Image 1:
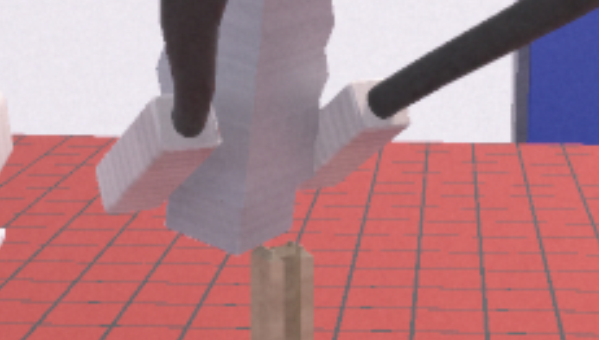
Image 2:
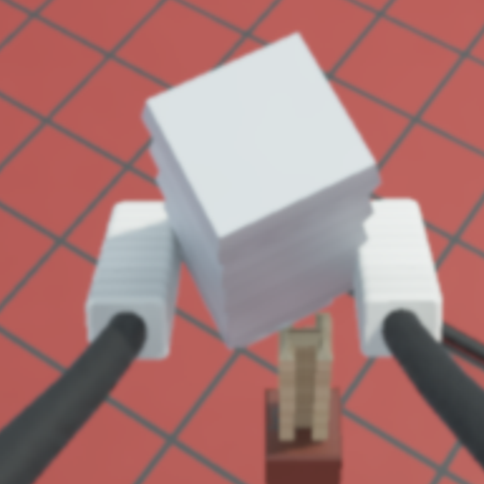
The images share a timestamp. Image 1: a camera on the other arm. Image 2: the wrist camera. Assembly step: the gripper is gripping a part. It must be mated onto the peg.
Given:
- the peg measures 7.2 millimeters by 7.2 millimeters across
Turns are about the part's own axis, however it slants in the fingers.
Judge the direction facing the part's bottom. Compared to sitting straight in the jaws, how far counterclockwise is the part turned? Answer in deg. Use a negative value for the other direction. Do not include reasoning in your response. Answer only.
-27
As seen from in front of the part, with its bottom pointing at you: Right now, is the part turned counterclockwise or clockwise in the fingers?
Clockwise
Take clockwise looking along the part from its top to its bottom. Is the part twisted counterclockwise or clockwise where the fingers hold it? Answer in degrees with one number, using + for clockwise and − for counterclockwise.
-27
